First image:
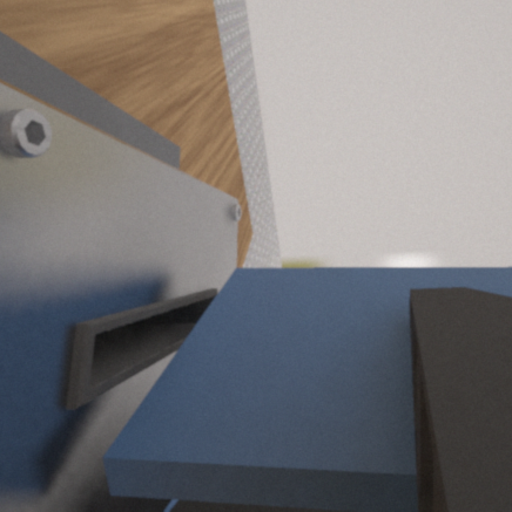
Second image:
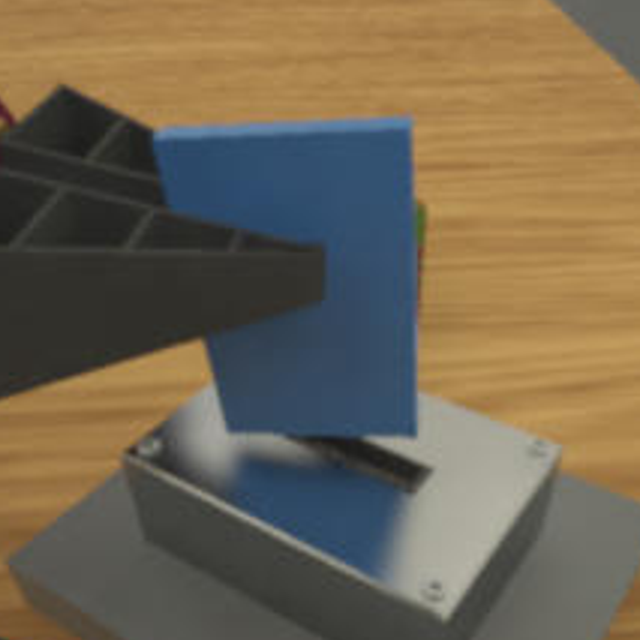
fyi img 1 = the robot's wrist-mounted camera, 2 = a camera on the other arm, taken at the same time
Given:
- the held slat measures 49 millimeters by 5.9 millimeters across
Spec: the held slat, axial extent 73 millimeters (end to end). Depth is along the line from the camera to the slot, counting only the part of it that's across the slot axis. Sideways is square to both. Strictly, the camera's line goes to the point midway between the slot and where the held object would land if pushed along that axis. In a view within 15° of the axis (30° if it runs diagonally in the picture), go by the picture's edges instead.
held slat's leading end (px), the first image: (192, 344)
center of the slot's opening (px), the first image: (174, 326)
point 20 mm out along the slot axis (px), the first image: (274, 323)
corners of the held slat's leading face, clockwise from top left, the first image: (235, 267), (238, 288), (108, 495), (101, 457)
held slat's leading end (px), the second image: (322, 429)
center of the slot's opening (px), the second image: (335, 439)
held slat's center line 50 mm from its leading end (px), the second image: (296, 243)
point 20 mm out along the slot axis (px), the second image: (334, 377)
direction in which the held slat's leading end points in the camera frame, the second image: [0.09, 0.69, 0.72]
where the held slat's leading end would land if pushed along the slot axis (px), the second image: (322, 443)
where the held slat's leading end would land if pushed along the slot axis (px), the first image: (168, 345)

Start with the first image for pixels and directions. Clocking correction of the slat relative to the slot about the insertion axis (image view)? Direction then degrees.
CW 25.8 deg

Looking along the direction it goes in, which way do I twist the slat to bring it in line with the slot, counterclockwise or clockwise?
Twist it 25.8° clockwise.

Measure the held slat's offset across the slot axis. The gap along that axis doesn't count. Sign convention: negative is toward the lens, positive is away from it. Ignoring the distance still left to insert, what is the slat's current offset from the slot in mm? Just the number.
-1.5

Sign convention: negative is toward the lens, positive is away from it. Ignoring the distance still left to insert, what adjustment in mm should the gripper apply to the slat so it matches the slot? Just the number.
1.5

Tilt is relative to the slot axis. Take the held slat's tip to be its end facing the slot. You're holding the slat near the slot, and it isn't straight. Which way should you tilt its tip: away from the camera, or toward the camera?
toward

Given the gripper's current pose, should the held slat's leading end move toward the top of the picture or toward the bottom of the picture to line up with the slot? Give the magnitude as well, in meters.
up, 0.0032 m

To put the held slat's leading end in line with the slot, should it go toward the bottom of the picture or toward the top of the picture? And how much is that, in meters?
up, 0.0032 m

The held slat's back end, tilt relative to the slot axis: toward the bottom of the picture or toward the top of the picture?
down

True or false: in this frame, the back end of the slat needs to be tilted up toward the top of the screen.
True

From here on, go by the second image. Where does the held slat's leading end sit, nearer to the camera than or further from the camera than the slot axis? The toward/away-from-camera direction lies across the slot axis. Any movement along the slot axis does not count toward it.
nearer

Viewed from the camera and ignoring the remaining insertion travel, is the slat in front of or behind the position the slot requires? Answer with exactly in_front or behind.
in_front
